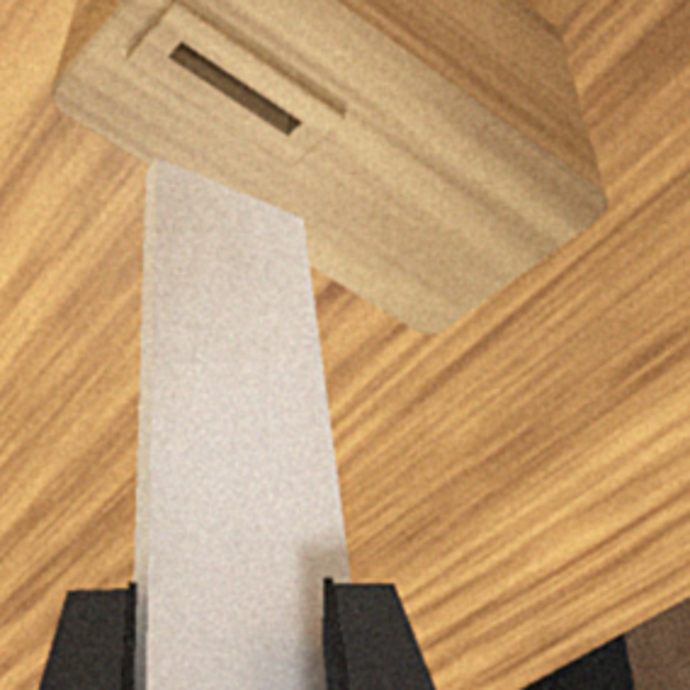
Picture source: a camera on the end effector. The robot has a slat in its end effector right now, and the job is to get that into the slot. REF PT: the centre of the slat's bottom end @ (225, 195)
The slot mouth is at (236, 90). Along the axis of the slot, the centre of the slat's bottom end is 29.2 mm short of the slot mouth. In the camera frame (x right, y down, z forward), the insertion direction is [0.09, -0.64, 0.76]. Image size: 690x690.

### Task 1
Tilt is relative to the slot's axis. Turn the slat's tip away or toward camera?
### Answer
toward

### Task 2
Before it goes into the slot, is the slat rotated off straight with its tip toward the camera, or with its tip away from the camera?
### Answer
It's rotated with its tip away from the camera.
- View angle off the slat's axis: 39°
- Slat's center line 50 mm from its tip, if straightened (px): (202, 447)
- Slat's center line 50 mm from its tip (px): (239, 440)

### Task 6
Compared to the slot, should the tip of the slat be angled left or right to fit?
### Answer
Right.

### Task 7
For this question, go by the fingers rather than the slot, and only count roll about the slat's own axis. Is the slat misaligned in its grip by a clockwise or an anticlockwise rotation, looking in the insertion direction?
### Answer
Clockwise

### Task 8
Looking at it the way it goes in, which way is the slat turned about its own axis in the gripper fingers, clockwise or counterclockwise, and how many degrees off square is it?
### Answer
30° clockwise
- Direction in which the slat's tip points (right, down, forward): [0.00, -0.62, 0.78]
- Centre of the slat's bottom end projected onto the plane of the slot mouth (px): (235, 89)

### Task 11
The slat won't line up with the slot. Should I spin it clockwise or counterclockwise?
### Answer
Spin it 8° clockwise.

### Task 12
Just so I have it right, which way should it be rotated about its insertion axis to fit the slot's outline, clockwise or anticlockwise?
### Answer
Clockwise
